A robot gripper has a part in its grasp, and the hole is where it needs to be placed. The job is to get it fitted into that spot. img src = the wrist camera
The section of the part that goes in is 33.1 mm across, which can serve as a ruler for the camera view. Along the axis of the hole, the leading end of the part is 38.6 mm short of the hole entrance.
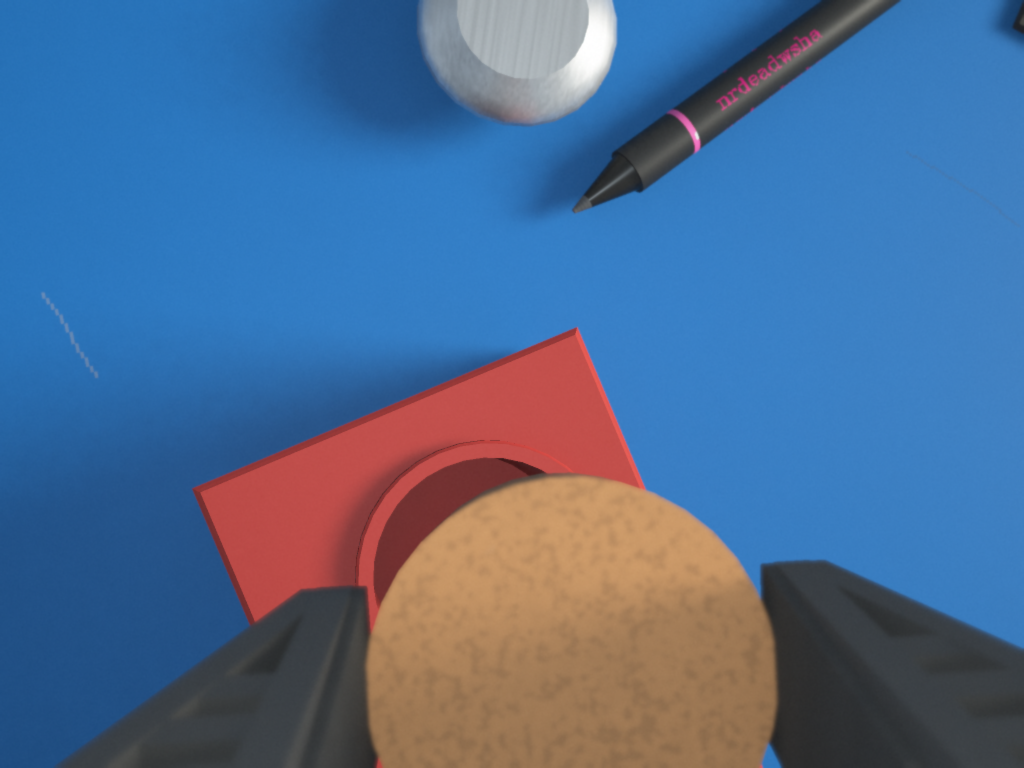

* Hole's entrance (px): (489, 573)
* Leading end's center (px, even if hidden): (552, 609)
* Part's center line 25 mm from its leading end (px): (569, 672)
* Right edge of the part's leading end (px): (678, 610)
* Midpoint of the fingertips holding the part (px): (567, 657)
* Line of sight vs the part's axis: 13°
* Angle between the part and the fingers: 10°
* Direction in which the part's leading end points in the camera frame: [-0.02, -0.01, 1.00]
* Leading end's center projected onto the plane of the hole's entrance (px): (502, 568)
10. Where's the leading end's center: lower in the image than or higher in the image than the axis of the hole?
Higher
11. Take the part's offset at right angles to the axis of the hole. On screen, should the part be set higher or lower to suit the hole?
lower
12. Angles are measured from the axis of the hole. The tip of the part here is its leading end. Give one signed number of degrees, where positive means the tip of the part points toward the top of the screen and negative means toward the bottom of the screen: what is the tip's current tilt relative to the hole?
4
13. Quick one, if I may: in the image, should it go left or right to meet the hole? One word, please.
left
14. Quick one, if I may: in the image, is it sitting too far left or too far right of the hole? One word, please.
right
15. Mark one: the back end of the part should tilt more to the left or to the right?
right
